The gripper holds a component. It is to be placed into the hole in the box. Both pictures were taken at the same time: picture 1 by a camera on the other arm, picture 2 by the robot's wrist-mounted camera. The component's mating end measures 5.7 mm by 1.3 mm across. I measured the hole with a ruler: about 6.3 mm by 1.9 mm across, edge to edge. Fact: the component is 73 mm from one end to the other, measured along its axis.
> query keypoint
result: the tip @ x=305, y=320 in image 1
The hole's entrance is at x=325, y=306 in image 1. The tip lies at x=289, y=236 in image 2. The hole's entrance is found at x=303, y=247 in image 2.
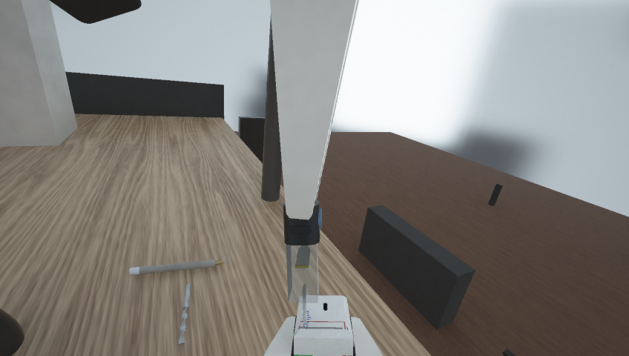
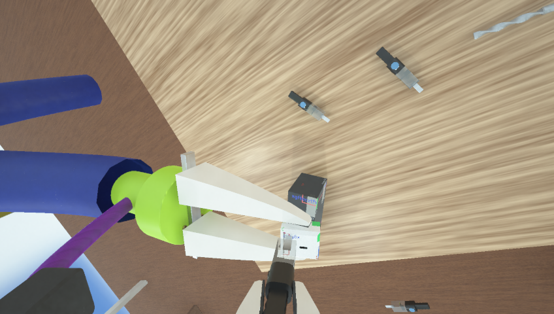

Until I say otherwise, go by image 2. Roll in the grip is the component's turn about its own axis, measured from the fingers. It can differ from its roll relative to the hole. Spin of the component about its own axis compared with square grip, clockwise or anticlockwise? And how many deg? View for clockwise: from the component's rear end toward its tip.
Hard to tell from this view: probably between 4 degrees clockwise and 27 degrees anticlockwise. A closer look or another angle would help.
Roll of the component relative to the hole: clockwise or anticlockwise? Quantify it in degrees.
Unclear from this view: somewhere between 13 degrees clockwise and 19 degrees anticlockwise. A closer look or another angle would help.
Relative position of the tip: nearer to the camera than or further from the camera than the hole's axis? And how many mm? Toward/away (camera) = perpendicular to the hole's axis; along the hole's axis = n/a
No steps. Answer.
8 mm nearer
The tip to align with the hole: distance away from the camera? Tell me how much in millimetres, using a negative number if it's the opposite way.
8
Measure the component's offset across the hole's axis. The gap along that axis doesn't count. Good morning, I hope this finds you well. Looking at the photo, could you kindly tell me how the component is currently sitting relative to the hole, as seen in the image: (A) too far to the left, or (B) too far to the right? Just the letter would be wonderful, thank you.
A
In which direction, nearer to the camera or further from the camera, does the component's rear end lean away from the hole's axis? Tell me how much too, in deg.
1 degree nearer
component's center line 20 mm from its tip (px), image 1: x=303, y=277
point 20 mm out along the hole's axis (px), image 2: x=301, y=266
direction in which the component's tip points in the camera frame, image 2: [0.16, -0.26, 0.95]
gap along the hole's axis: 0 mm
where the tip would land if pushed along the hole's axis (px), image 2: x=289, y=236
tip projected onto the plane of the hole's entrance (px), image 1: x=305, y=321
